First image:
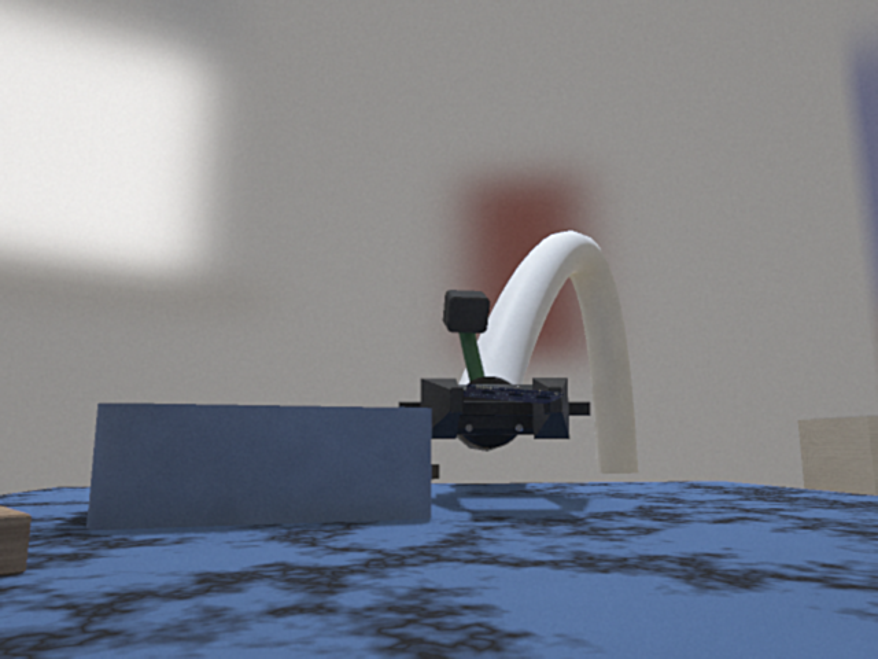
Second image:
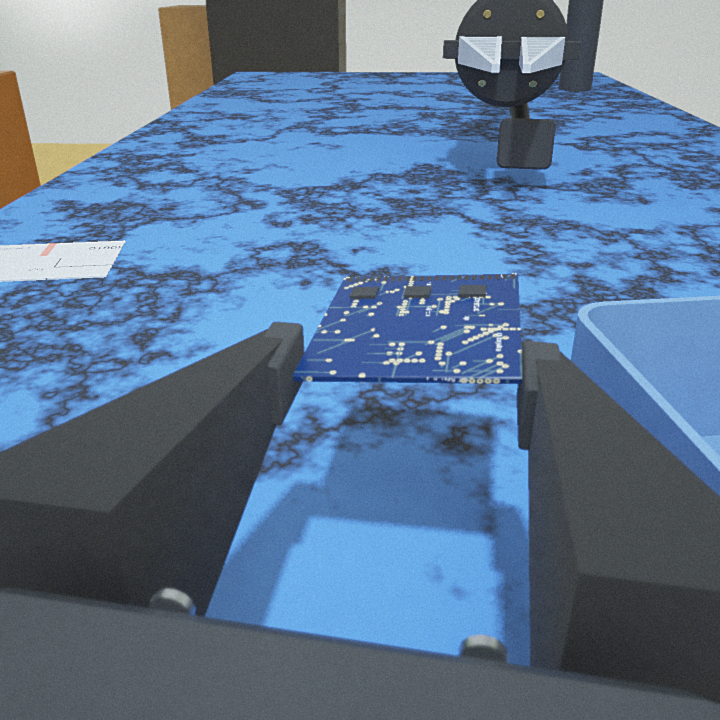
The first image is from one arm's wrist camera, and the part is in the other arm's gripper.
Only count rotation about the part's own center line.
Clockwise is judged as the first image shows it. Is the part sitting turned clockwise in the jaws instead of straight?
Yes
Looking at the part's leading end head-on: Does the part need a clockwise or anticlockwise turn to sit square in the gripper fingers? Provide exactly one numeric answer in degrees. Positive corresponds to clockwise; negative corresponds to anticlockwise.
-5
